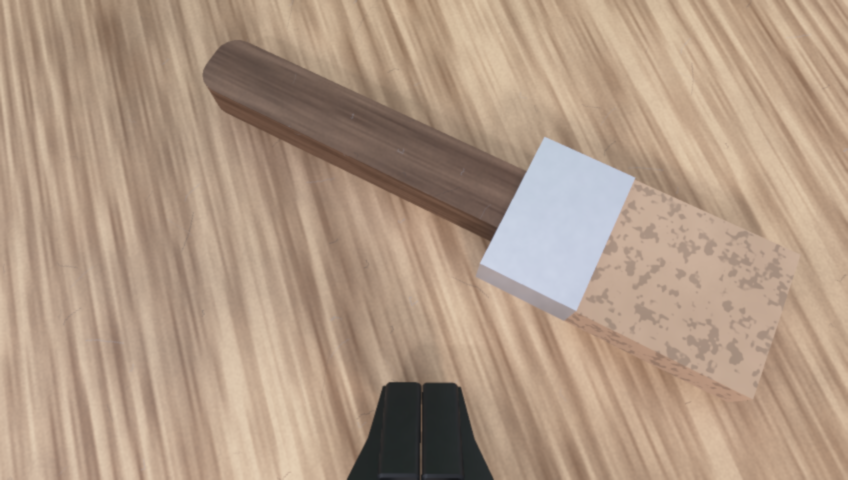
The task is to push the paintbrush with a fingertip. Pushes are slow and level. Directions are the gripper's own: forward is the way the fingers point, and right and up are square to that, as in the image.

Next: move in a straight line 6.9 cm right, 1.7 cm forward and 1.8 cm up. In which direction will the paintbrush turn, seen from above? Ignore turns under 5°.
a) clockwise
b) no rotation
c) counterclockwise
c
